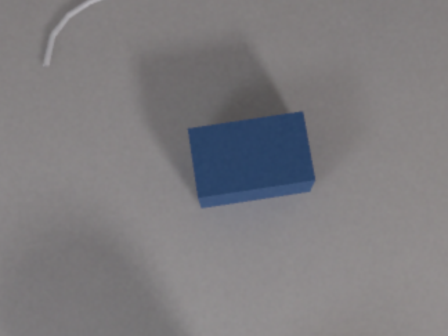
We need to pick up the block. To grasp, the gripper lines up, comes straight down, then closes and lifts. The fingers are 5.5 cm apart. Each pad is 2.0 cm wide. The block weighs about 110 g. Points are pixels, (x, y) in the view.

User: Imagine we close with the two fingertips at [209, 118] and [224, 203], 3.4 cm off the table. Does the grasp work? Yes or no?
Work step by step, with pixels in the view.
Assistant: Way in: clear.
The fingers overlap it by 0.3 cm from their tips.
Width at the pads: 4.4 cm
Once gripped, the pads press on it head-on.
Weight: about 110 g
Center of mass: [250, 161], 2.1 cm horizontally from the middle of where it's gripped
The pads can hold that.
Answer: Yes
